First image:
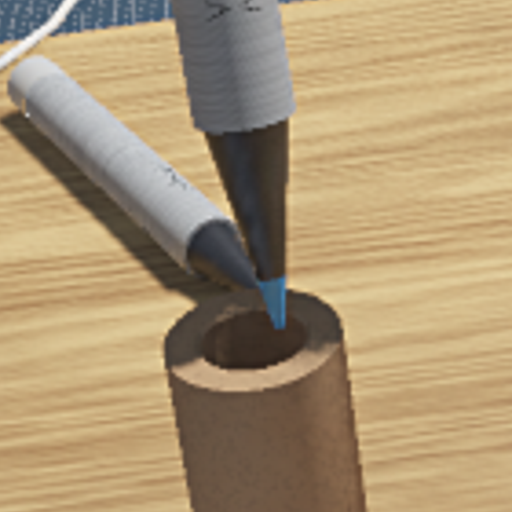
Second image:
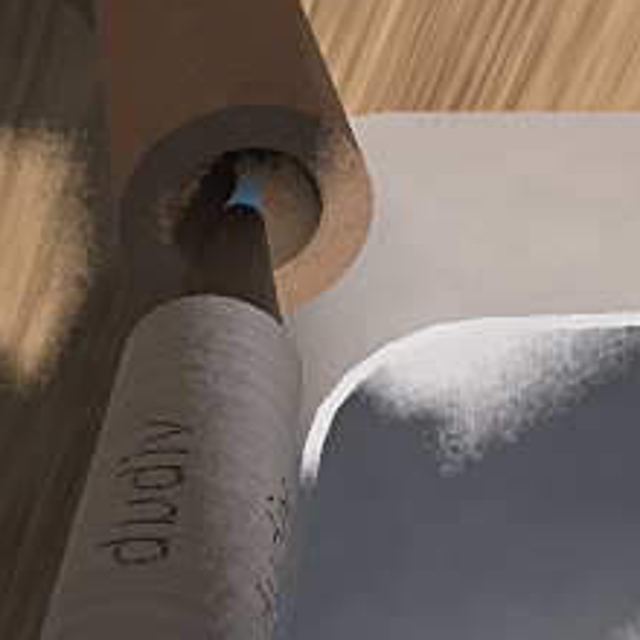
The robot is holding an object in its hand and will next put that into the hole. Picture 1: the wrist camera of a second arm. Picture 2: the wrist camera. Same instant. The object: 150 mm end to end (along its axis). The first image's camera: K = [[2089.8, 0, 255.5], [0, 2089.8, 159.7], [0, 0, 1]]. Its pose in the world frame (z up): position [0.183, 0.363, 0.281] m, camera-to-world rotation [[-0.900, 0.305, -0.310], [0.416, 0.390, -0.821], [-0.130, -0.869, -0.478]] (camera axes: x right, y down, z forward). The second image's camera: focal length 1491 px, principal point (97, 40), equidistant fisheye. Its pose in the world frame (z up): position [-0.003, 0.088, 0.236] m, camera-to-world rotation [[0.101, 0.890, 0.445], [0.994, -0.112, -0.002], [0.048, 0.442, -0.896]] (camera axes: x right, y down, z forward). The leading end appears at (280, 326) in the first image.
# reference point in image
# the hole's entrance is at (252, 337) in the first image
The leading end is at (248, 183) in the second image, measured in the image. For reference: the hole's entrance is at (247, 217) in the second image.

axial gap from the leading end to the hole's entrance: 0.3 mm
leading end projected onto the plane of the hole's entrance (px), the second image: (248, 181)
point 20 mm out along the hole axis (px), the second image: (273, 325)
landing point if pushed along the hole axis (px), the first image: (280, 328)

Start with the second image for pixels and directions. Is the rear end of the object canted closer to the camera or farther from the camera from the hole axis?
closer

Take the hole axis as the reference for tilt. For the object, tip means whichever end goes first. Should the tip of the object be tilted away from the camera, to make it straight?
No

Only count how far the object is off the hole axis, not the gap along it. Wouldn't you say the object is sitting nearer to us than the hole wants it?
Yes
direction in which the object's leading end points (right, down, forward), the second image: [0.18, -0.40, 0.90]
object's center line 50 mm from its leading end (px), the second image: (190, 479)

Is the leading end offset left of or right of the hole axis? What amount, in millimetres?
right, 1.1 mm

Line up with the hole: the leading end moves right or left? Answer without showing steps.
left

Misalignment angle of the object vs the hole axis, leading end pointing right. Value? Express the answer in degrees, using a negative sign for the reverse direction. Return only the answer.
12

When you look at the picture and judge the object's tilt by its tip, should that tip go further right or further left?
The tip should go further left.

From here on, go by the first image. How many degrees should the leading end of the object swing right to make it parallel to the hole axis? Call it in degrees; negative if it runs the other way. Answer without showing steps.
-1
